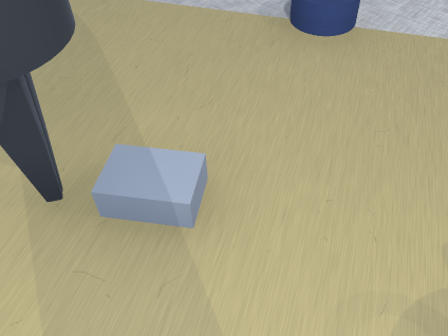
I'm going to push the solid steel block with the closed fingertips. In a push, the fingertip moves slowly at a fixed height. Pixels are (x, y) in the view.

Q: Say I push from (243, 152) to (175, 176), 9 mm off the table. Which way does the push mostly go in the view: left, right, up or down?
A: left

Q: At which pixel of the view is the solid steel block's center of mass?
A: (153, 184)

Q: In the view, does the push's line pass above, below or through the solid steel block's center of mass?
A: Through it

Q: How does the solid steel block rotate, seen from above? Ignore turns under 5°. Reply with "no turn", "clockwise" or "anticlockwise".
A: no turn
